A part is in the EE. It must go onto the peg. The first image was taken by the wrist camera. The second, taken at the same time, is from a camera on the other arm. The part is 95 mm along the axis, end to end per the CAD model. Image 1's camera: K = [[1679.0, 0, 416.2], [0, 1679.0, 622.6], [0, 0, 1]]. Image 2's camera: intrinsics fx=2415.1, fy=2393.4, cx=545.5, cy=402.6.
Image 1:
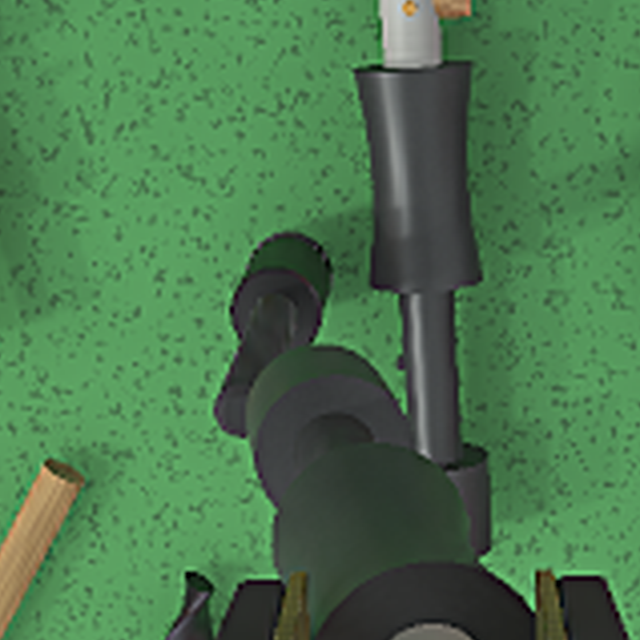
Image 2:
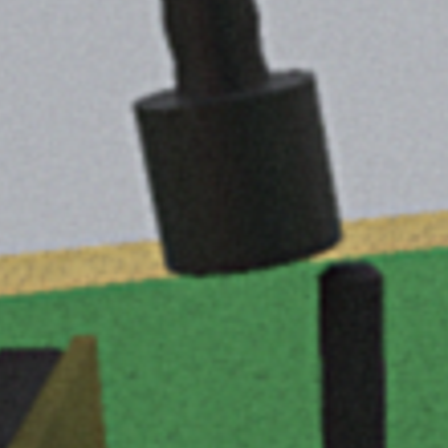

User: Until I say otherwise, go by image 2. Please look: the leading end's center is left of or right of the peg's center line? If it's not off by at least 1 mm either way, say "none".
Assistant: left

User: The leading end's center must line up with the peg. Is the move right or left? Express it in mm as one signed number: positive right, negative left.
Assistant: +9

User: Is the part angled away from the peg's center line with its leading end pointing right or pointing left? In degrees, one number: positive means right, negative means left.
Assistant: +8.5

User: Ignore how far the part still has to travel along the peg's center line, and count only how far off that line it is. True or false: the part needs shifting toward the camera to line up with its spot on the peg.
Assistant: False

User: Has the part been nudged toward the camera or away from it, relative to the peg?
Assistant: Toward it

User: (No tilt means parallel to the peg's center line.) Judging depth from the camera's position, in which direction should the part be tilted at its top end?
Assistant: Away from the camera's position
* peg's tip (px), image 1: (240, 413)
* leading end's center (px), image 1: (319, 416)
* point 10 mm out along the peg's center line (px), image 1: (232, 437)
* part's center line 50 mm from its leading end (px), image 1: (375, 551)
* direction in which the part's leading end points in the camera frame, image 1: [-0.16, -0.36, 0.92]
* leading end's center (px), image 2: (255, 254)
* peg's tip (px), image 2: (350, 263)
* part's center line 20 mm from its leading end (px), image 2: (217, 54)
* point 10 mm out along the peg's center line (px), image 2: (347, 164)
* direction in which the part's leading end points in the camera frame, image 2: [0.15, 0.95, 0.28]
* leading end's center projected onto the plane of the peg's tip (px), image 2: (255, 269)
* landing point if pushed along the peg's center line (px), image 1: (320, 413)
